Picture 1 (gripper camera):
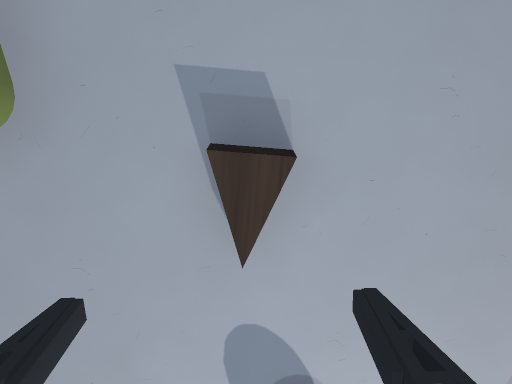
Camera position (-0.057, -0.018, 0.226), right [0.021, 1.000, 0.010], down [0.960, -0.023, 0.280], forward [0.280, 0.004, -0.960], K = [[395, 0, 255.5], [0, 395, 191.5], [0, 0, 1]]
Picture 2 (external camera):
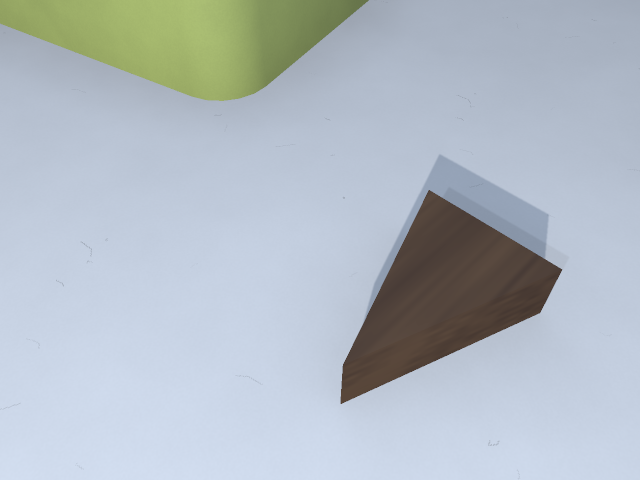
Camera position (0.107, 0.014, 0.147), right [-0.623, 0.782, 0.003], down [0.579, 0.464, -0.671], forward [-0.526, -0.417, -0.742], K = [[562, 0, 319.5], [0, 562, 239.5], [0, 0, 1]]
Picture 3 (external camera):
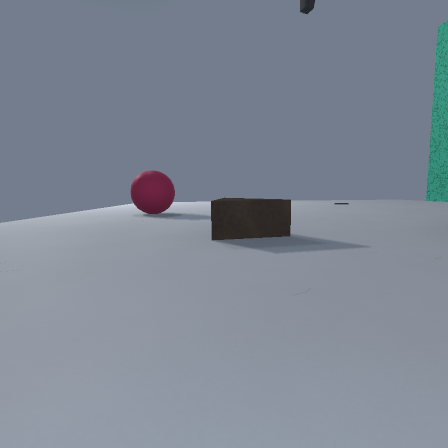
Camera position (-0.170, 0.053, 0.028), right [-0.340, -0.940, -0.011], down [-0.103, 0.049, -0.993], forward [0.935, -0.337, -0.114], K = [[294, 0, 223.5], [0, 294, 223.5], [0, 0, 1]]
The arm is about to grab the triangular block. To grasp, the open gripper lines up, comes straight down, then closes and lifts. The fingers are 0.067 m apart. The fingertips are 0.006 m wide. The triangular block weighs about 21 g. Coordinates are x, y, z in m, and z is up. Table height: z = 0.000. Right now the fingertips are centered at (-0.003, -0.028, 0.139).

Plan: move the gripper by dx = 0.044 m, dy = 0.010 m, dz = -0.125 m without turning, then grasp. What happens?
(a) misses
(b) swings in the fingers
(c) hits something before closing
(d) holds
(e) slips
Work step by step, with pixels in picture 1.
Open fingertips: (199, 254) and (314, 250)
Their height above the table: 0.014 m
Way in: clear.
The fingers overlap it by 0.008 m from their tips.
Width at the pads: 0.005 m
Once gripped, the pads press on it about 20° from head-on.
Weight: about 21 g
Center of mass: (248, 188), 0.038 m horizontally from the middle of where it's gripped
The pads can hold that.
Answer: d

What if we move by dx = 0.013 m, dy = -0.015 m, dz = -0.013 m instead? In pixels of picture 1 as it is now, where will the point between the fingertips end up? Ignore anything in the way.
(173, 319)

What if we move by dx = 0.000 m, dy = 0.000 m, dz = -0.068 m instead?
(232, 214)

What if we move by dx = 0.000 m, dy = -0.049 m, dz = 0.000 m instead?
(21, 309)

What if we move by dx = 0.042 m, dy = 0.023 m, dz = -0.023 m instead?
(299, 374)

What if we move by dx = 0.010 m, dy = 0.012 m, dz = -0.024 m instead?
(264, 288)

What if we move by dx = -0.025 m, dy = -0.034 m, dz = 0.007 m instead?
(54, 225)

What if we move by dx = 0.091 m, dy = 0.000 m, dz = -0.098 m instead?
(240, 350)

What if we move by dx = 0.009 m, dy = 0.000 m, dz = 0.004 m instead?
(219, 344)
